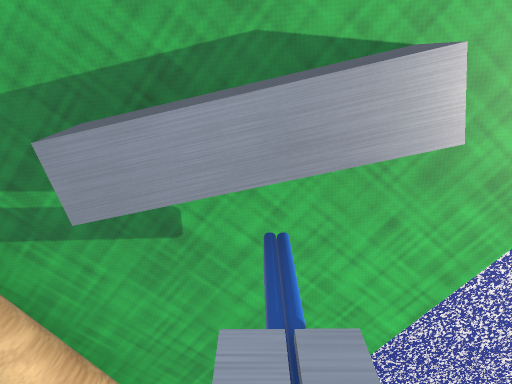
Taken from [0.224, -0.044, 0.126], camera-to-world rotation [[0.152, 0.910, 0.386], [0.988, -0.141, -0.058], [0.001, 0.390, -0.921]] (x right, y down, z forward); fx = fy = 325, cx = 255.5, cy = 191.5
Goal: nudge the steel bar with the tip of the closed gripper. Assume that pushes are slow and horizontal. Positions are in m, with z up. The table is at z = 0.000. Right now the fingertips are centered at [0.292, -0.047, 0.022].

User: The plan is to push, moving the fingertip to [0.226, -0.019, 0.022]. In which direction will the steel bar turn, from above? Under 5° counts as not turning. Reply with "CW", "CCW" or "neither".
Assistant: CCW
